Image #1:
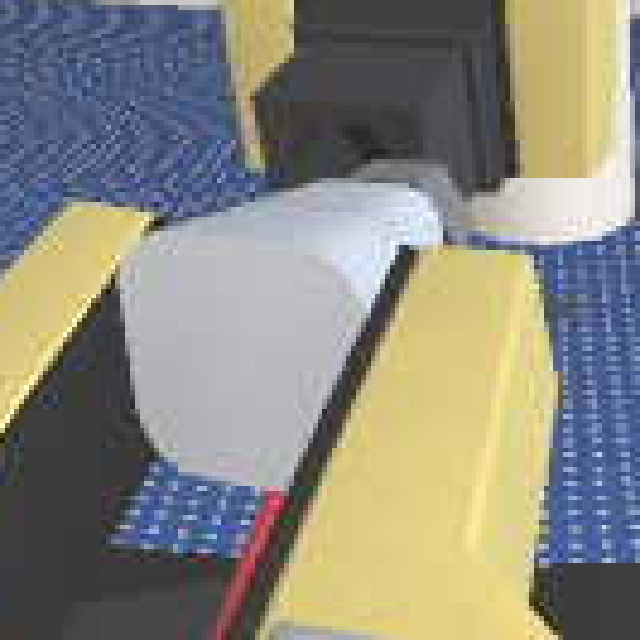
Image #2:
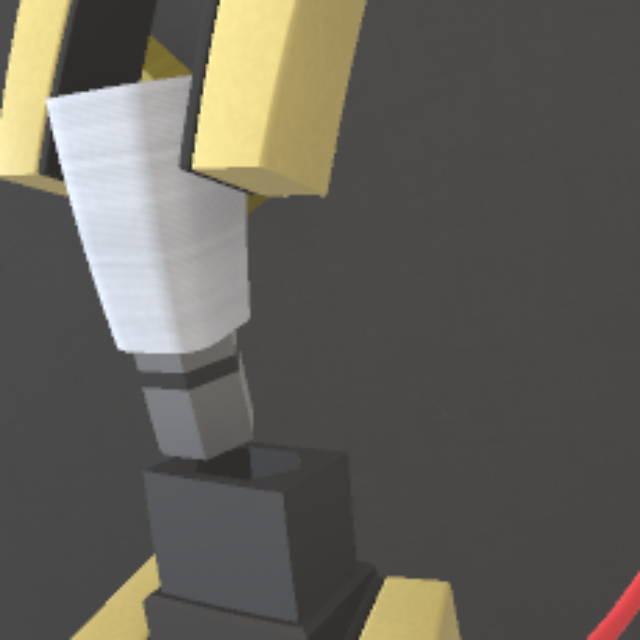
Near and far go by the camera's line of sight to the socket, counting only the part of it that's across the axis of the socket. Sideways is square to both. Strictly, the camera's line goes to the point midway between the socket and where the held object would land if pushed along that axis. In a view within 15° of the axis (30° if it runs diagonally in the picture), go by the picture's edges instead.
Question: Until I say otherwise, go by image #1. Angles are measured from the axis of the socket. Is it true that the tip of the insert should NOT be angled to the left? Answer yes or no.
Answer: no

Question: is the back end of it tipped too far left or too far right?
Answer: left

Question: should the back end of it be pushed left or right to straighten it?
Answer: right

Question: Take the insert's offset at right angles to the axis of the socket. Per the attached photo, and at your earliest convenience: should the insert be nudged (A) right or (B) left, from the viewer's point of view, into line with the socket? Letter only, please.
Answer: B

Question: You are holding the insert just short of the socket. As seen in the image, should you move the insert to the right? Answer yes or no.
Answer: No

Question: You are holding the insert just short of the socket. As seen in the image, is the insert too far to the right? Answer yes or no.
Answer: Yes

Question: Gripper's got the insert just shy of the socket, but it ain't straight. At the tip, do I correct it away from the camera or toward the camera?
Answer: Toward
